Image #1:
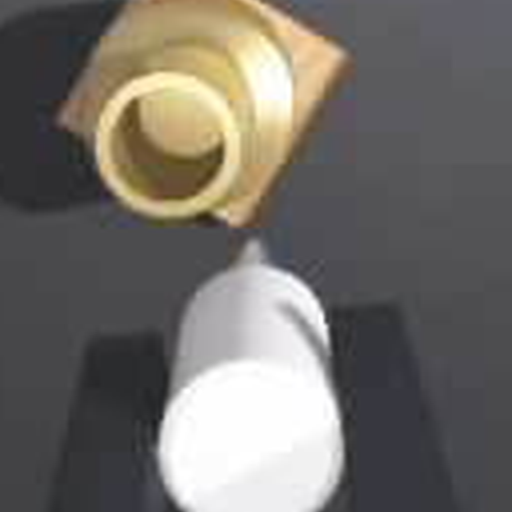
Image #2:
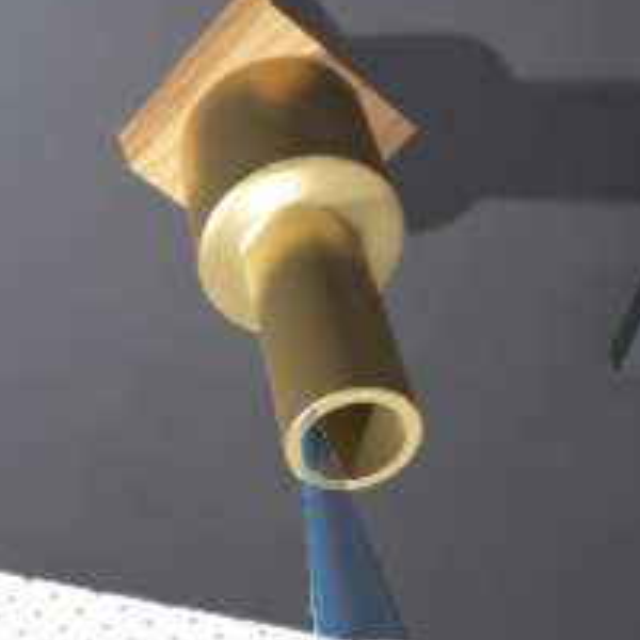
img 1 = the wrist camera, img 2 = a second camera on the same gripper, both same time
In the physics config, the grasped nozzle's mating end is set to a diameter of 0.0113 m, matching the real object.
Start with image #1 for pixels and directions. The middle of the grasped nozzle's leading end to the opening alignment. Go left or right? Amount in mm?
left, 11.6 mm
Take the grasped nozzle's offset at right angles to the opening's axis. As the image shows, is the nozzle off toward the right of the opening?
Yes
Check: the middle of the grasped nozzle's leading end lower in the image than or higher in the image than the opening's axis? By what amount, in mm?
lower, 12.4 mm
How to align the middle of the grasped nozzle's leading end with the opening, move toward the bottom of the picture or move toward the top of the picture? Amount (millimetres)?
up, 12.4 mm
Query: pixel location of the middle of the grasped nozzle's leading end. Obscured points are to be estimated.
(255, 248)
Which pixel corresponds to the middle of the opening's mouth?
(168, 145)
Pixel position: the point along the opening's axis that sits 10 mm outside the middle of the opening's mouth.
(162, 155)
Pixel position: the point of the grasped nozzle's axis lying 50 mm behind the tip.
(253, 347)
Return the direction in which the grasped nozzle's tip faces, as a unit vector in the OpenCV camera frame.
[-0.06, -0.18, 0.98]
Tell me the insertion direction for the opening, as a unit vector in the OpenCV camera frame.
[-0.05, -0.17, 0.98]
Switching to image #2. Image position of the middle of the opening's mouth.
(354, 442)
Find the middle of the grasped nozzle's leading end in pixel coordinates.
(307, 411)
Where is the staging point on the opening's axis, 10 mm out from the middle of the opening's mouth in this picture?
(367, 490)
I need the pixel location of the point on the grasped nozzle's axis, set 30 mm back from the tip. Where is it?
(345, 578)
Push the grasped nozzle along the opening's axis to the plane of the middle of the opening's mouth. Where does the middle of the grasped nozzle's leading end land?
(297, 370)
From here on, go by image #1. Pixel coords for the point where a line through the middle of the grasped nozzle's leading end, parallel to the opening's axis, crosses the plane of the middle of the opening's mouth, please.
(256, 235)
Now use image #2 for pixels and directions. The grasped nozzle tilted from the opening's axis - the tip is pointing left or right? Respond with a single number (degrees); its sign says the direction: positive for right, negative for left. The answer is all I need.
+1
